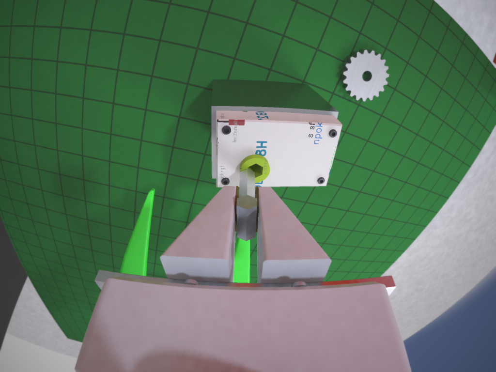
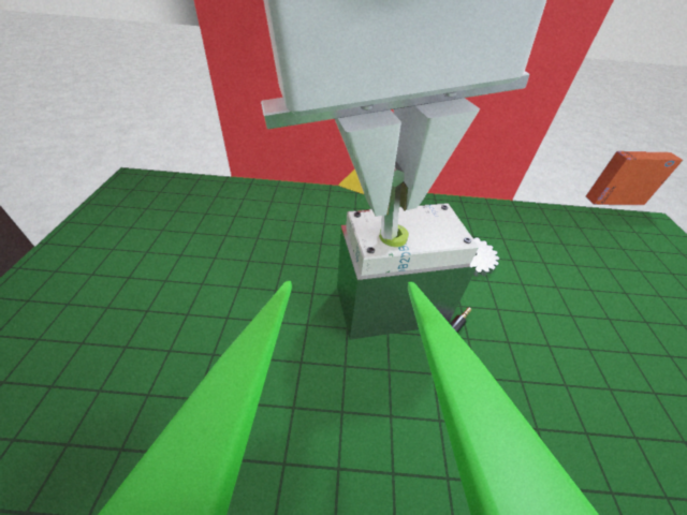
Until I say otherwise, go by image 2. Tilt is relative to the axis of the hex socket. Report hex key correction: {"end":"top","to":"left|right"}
{"end":"top","to":"right"}
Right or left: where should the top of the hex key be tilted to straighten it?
right
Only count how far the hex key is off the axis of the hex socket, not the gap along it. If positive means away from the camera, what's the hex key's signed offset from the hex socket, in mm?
-4.1 mm
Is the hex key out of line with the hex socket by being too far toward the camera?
Yes
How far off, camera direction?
4.1 mm too close to the camera.
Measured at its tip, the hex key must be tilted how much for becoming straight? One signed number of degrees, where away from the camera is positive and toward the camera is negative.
-2.6°
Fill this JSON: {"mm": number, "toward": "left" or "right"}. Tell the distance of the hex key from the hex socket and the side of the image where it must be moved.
{"mm": 2.9, "toward": "right"}
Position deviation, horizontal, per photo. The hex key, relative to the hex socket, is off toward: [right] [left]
Left
